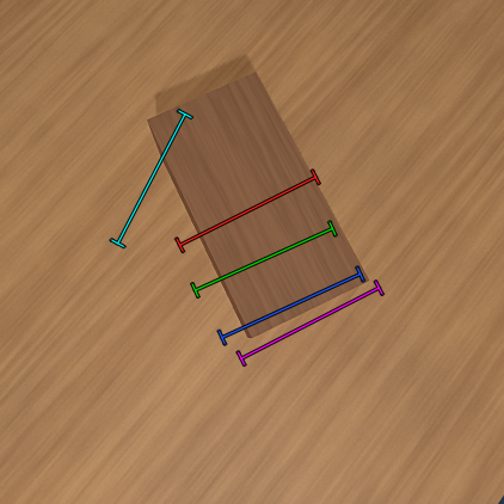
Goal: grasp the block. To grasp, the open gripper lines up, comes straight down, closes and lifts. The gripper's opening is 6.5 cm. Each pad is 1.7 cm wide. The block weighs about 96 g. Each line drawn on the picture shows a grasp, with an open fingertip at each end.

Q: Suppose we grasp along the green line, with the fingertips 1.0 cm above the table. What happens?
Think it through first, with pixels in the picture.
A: Open fingertips: (195, 290) and (332, 228)
Way in: clear.
The fingers overlap it by 2.6 cm from their tips.
Width at the pads: 4.7 cm
Once gripped, the pads press on it head-on.
Weight: about 96 g
Center of mass: (251, 210), 2.0 cm horizontally from the middle of where it's gripped
The pads can hold that.
Answer: It's held firmly, and lifts cleanly.
